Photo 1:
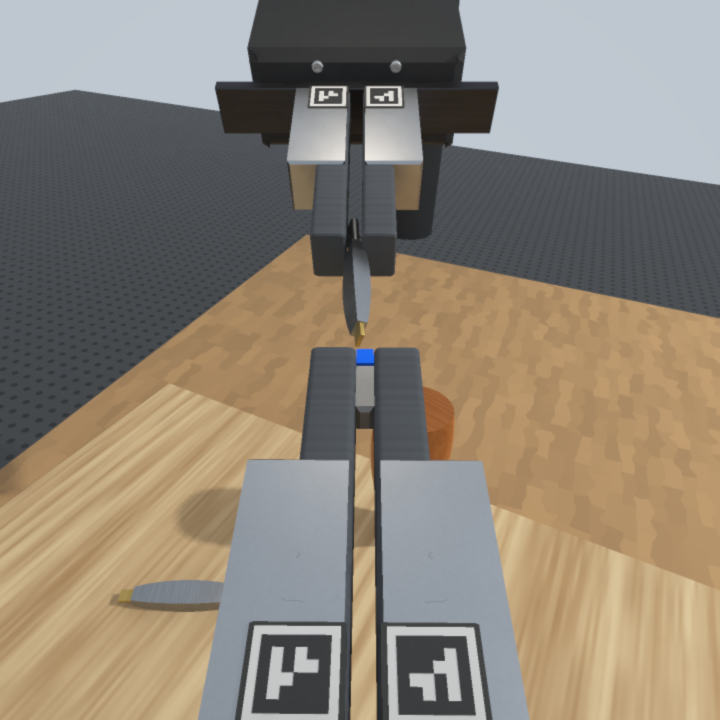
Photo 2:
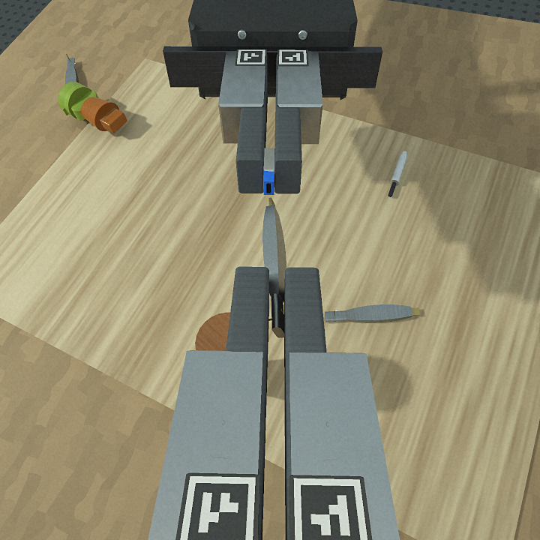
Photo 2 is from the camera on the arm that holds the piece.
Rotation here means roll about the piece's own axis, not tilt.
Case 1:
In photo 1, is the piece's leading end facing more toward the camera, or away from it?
toward

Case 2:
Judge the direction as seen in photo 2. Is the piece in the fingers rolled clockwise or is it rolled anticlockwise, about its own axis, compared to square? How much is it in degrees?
20° anticlockwise

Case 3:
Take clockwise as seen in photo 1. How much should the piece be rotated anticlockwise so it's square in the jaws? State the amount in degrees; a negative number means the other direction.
20

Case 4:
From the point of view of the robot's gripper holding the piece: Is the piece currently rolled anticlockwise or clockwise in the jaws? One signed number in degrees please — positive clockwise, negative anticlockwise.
-20

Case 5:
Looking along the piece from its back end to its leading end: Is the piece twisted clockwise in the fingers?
no
